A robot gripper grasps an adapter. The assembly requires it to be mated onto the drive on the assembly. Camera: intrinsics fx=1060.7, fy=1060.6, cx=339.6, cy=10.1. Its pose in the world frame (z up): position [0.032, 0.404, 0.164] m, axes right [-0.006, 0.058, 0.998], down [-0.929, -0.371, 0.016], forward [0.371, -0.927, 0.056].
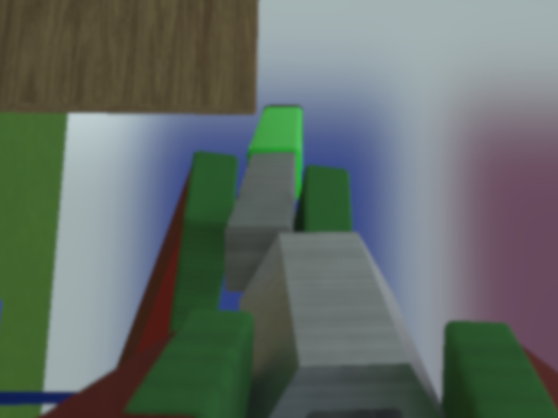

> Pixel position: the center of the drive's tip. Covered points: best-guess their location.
[257, 259]
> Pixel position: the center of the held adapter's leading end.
[317, 297]
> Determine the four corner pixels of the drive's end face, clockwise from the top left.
[224, 227], [290, 226], [290, 291], [225, 292]
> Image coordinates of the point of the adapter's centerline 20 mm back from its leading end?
[330, 355]
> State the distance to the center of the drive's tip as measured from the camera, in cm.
15.8 cm
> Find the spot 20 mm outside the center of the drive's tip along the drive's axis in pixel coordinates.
[250, 298]
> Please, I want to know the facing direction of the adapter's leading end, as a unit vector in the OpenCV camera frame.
[-0.10, -0.09, 0.99]
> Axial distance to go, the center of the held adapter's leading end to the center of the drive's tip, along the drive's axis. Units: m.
Hard to tell when looking along the axis: about 0.0000 to 0.0080 m. A look from the side would settle it.
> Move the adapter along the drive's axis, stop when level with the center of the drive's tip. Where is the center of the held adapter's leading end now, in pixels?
[317, 293]
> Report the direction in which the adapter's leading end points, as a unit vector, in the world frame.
[0.45, -0.89, -0.05]
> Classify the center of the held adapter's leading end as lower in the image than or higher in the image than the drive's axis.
lower
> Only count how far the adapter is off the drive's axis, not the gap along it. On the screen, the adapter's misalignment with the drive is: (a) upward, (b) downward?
(b) downward
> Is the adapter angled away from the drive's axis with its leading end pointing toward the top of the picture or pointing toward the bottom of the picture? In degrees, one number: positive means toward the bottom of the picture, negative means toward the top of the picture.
-5
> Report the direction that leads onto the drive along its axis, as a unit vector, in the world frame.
[0.38, -0.92, 0.02]
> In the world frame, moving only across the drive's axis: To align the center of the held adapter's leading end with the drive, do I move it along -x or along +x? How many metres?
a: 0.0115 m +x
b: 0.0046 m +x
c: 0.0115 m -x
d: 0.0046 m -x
b
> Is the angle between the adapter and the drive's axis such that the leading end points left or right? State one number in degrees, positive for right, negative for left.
-4
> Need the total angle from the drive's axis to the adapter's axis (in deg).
6
